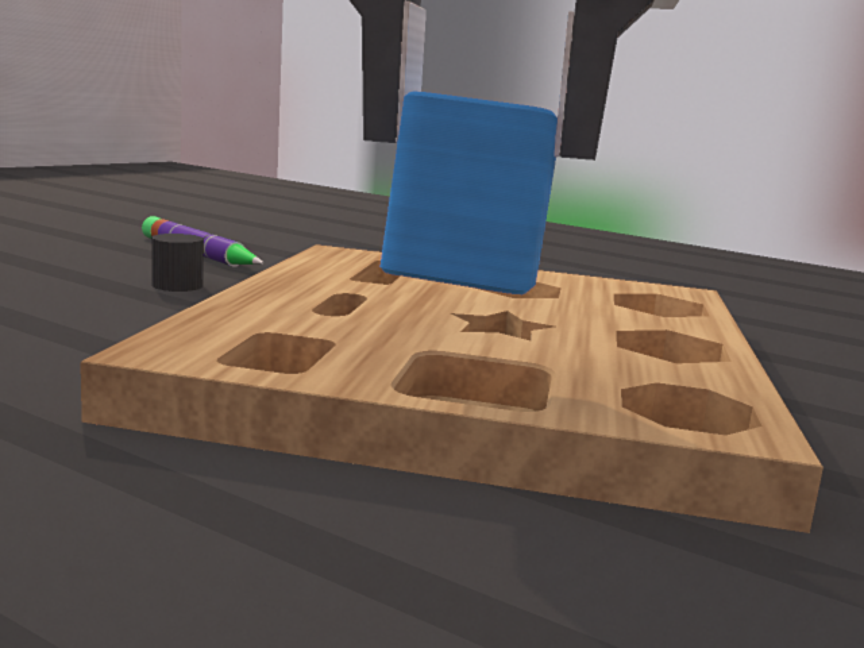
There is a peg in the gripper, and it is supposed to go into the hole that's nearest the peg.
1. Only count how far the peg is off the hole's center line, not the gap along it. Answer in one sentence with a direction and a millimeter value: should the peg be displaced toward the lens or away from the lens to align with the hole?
It should be displaced 2.5 mm toward the lens.
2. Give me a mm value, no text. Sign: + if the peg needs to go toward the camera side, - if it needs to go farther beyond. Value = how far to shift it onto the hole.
2.5
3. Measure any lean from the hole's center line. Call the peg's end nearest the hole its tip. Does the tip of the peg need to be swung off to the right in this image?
Yes.
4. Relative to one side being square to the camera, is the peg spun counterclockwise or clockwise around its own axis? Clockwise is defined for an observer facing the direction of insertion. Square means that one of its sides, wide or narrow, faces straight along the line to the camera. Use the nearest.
Clockwise
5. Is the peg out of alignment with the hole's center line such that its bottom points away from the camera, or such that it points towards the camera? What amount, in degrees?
Towards, 8°
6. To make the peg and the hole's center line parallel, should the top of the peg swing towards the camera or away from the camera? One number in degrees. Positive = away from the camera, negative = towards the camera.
-8
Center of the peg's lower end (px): (460, 280)
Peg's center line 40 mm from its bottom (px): (483, 128)
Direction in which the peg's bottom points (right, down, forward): [-0.15, 0.98, 0.11]
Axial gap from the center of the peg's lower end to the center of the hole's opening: 26.1 mm
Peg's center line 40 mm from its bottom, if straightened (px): (474, 126)
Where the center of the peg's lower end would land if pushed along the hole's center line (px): (452, 373)
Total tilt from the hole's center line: 9°
